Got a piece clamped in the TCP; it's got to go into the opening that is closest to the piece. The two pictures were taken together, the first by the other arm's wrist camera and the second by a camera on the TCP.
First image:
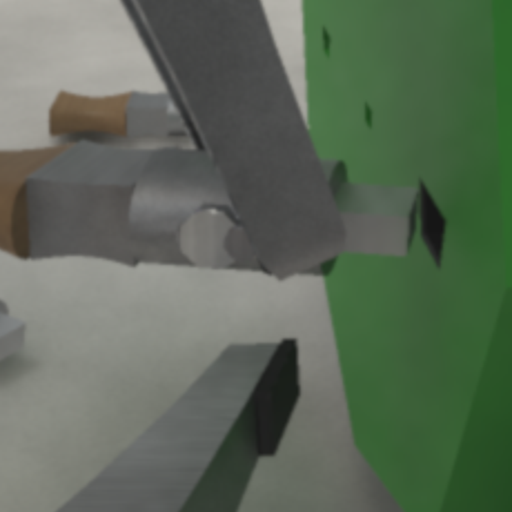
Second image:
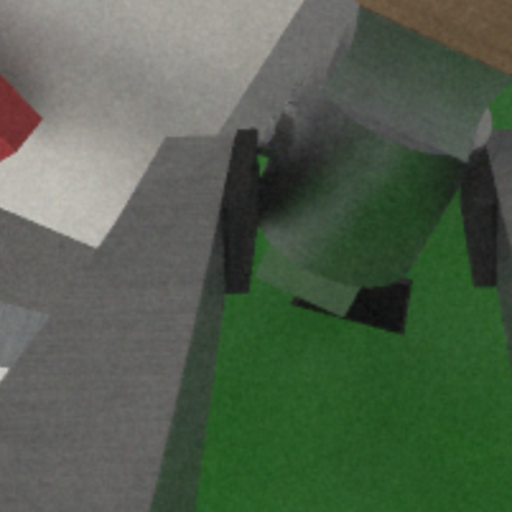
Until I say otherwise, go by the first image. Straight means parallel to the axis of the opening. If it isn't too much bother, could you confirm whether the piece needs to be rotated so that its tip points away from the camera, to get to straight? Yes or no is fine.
Yes
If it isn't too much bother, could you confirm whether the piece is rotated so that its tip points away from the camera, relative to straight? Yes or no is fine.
No
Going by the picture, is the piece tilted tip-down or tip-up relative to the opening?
tip-down
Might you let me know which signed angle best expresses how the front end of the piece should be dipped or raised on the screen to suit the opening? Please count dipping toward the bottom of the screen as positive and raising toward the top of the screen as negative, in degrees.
-8°
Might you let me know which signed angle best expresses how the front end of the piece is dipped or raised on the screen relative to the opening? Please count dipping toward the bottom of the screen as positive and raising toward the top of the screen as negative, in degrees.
+8°
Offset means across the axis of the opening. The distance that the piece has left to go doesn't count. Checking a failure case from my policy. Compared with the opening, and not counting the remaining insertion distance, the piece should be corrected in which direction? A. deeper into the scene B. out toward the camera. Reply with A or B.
A
